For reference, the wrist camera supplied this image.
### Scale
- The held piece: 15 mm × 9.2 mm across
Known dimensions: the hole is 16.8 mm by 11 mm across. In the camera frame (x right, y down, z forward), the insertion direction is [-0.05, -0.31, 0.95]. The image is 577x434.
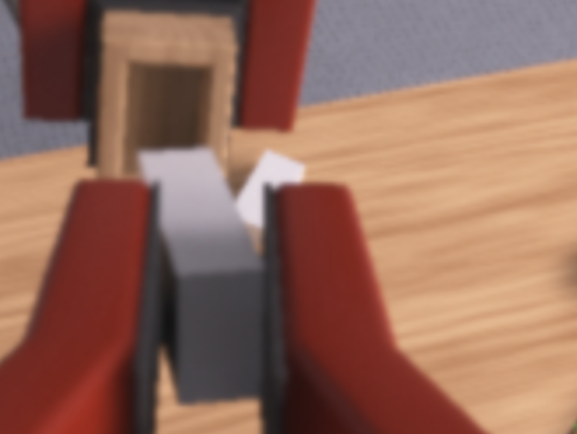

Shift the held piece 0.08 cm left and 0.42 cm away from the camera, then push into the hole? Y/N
No. That move goes the wrong way. Swing the held piece's tail end 7° left and 4° away from the camera, pivoting on its leading end. Roll it 3° clockwise, as seen from its tail end. Move the held piece 0.08 cm left and 0.42 cm toward the camera. Then slide it straight in.
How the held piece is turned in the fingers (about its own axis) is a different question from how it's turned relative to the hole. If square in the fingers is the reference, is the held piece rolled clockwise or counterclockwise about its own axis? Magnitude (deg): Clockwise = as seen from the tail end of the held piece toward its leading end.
1° counterclockwise
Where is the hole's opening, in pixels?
[164, 123]
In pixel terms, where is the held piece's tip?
[174, 206]
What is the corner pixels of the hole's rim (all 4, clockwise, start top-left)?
[127, 64], [208, 68], [199, 180], [121, 176]
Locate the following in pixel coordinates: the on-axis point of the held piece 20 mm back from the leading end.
[199, 275]
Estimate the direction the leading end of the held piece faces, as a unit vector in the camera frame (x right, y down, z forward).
[-0.16, -0.23, 0.96]
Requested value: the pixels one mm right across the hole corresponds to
7.3
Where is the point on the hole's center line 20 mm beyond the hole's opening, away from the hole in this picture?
[167, 191]
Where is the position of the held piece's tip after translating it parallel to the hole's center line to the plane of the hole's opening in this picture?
[171, 151]
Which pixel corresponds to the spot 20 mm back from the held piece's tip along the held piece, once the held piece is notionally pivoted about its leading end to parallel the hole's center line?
[179, 289]
